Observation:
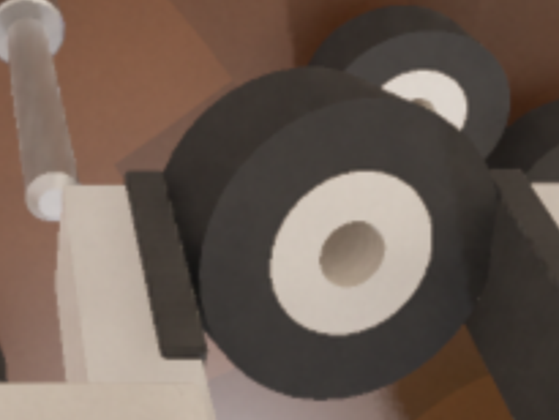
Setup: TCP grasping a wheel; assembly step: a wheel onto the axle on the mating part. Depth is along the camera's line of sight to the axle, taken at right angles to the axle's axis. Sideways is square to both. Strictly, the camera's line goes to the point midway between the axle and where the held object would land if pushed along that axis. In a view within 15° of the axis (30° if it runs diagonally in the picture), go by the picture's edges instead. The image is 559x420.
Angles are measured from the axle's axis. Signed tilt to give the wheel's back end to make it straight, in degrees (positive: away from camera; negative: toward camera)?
+5°
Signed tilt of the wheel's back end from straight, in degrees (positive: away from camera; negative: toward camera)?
-5°
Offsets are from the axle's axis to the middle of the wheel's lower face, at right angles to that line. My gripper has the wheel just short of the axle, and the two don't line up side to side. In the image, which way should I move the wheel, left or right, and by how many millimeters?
Left, 28.7 mm
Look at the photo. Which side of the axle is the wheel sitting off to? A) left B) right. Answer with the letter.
B
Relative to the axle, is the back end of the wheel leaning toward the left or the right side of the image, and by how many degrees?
Toward the right side, 14 degrees
